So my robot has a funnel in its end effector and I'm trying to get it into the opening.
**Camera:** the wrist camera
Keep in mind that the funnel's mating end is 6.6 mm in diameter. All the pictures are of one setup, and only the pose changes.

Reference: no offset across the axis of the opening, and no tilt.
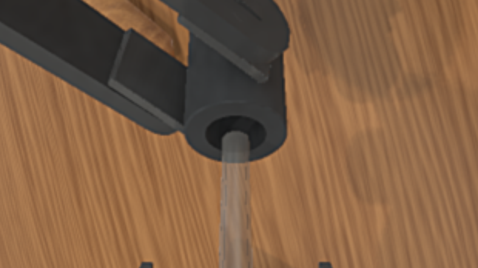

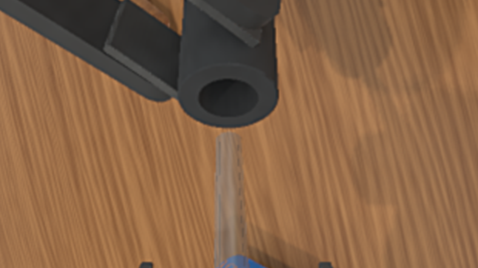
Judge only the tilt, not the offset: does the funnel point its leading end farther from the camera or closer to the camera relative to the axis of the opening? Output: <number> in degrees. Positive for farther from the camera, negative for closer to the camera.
0
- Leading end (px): [228, 139]
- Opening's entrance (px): [228, 98]
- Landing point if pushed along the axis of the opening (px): [228, 104]
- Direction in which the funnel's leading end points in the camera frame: [-0.02, -0.86, 0.51]

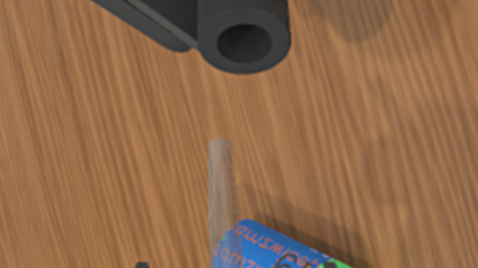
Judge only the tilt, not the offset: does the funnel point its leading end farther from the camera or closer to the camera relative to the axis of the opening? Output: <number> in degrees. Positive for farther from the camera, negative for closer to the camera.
3
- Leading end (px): [220, 146]
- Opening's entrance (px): [244, 44]
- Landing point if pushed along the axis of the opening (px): [220, 55]
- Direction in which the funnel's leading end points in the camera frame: [-0.05, -0.82, 0.57]

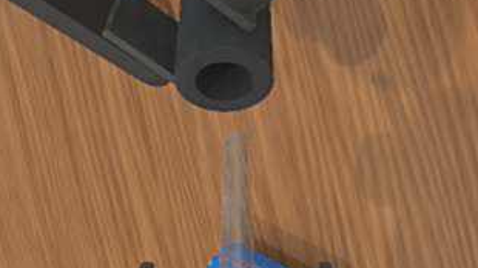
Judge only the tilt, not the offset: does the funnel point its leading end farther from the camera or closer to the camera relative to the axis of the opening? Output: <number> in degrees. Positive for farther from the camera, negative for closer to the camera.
0
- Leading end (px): [236, 139]
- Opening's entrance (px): [224, 82]
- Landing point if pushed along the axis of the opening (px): [236, 86]
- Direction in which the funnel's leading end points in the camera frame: [0.00, -0.86, 0.51]

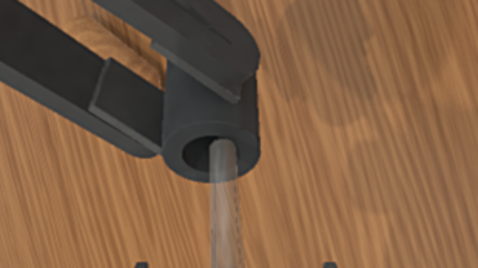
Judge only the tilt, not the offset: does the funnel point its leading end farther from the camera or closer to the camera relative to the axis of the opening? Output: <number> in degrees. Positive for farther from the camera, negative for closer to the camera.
2
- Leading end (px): [223, 147]
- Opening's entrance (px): [211, 154]
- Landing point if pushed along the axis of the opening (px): [222, 141]
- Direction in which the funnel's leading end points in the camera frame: [-0.04, -0.81, 0.58]

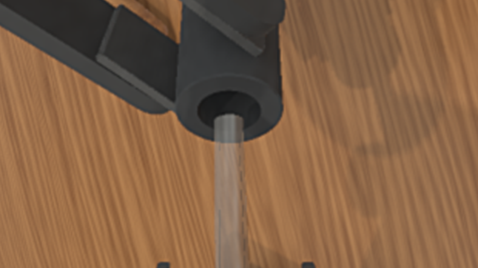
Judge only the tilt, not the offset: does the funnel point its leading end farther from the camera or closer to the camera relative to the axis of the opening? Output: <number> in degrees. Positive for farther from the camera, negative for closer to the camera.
-17
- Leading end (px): [229, 120]
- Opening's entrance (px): [229, 111]
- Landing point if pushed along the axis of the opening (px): [229, 105]
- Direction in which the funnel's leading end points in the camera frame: [-0.02, -0.97, 0.25]

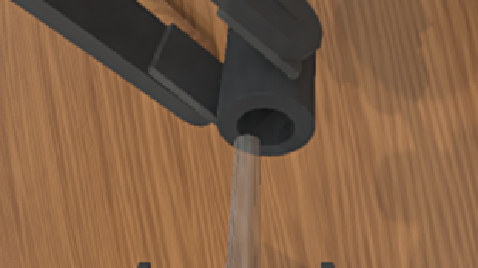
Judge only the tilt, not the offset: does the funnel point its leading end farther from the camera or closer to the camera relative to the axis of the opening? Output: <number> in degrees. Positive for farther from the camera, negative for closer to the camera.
0
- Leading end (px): [247, 142]
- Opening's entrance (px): [265, 127]
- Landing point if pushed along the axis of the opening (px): [249, 115]
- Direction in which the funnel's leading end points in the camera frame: [0.04, -0.84, 0.54]
